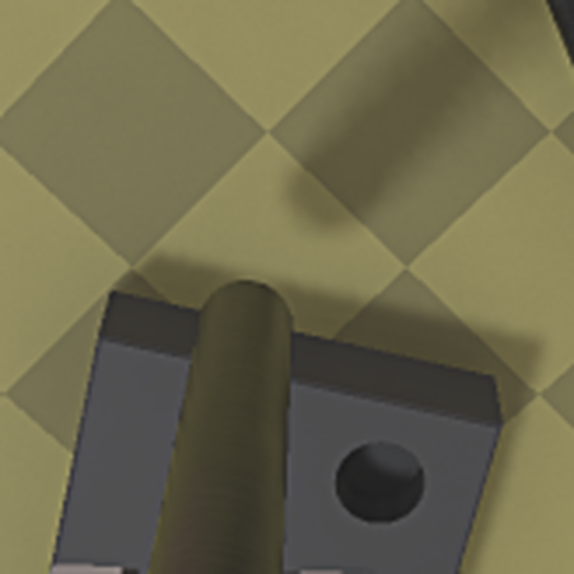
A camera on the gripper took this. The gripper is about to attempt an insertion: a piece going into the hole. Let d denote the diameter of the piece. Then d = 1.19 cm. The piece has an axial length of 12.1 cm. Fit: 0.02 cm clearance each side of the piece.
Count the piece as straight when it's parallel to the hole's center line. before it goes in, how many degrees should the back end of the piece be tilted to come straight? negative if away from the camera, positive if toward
-6°
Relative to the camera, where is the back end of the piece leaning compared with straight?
Toward the camera
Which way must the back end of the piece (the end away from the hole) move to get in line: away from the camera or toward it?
Away from the camera
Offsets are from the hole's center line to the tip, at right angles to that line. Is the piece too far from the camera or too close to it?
Too close to the camera, by 26 mm.
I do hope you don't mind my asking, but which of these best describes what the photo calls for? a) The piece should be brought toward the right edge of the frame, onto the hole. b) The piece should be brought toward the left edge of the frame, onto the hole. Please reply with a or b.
a
